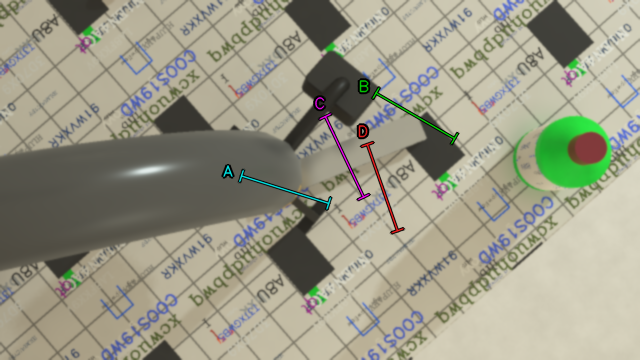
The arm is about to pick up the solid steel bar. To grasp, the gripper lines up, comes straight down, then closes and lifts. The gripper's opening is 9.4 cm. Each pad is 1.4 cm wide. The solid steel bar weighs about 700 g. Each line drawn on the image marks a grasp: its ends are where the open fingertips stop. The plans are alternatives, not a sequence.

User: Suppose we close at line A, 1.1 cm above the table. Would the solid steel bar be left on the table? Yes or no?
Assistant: Yes

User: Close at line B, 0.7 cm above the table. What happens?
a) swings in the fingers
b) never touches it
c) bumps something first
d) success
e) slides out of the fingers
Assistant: e
